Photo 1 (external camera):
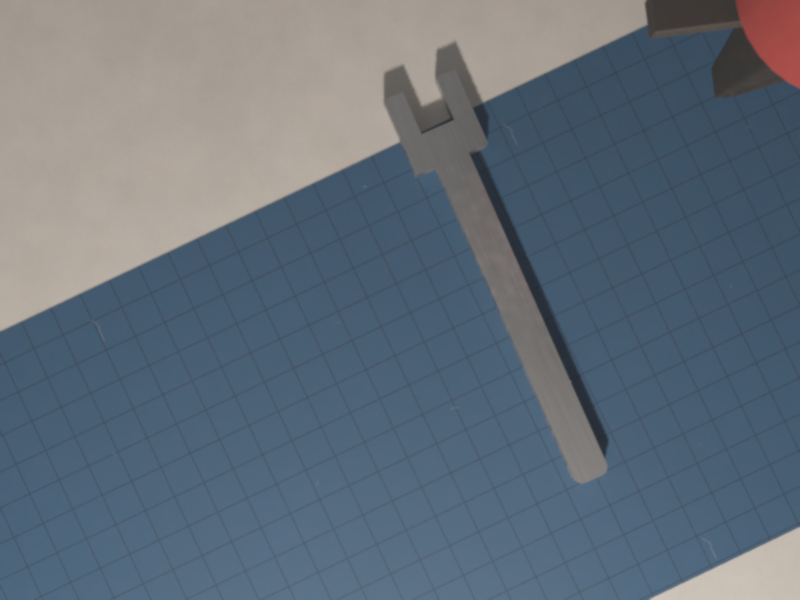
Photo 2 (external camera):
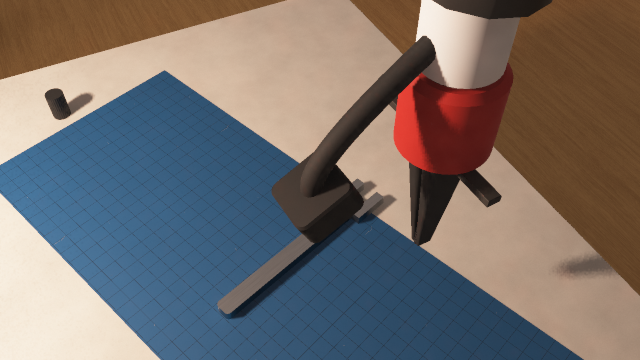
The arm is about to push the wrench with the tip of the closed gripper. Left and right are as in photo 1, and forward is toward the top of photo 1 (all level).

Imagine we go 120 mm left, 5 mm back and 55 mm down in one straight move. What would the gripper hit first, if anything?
Nothing
